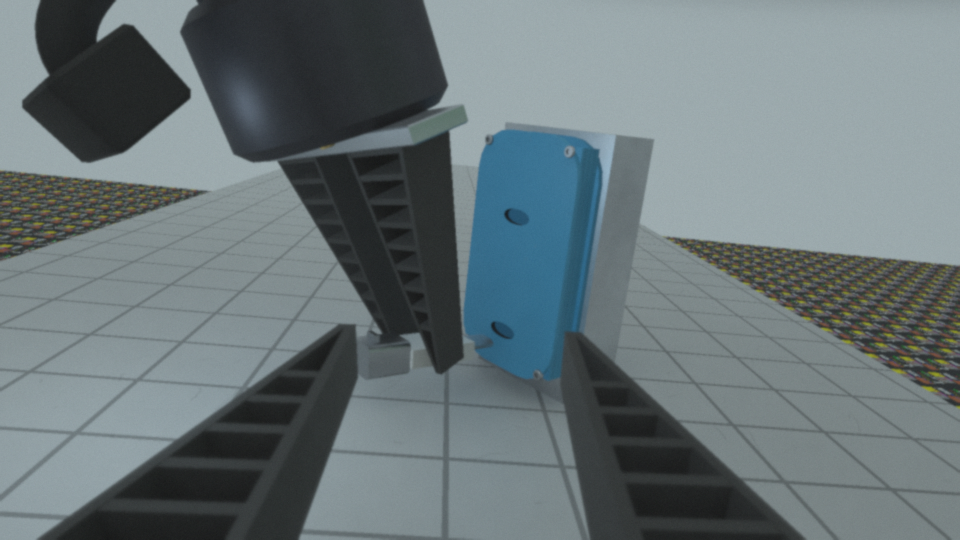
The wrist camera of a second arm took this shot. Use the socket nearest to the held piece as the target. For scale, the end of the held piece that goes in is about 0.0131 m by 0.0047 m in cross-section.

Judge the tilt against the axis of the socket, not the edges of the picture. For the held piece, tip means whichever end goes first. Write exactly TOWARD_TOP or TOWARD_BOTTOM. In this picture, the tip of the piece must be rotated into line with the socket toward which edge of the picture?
TOWARD_TOP
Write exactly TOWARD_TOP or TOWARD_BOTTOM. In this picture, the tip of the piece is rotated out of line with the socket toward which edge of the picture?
TOWARD_BOTTOM
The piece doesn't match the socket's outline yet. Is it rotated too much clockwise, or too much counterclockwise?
It's rotated too much counterclockwise.
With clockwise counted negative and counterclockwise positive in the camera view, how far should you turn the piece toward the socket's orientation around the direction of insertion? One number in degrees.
-4°
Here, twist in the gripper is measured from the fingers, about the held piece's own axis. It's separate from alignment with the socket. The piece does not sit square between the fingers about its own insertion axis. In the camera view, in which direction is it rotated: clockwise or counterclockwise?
Clockwise
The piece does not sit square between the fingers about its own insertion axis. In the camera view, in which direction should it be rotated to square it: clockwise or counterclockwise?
Counterclockwise
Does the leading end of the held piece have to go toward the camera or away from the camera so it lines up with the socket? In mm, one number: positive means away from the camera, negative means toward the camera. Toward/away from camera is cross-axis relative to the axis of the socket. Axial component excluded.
-8.1
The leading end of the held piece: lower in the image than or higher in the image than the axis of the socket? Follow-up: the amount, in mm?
2.9 mm lower
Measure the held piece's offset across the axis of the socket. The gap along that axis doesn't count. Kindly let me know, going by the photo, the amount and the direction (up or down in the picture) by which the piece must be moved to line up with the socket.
Up, 2.9 mm
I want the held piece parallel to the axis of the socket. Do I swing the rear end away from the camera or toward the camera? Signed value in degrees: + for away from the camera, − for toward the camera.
-6
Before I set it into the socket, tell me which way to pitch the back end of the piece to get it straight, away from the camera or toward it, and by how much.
Toward the camera by 6°
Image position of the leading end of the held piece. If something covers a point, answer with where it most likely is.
[485, 340]
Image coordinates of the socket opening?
[502, 330]
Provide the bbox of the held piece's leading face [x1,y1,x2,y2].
[477, 334, 493, 346]
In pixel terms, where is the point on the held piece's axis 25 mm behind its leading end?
[437, 347]
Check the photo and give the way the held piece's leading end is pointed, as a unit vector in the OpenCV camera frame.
[0.81, -0.05, 0.58]
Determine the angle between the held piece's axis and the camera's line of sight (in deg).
55
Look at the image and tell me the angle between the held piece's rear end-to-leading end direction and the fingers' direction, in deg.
67
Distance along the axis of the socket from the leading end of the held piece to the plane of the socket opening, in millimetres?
3.9 mm
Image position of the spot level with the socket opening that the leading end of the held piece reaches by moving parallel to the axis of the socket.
[491, 339]
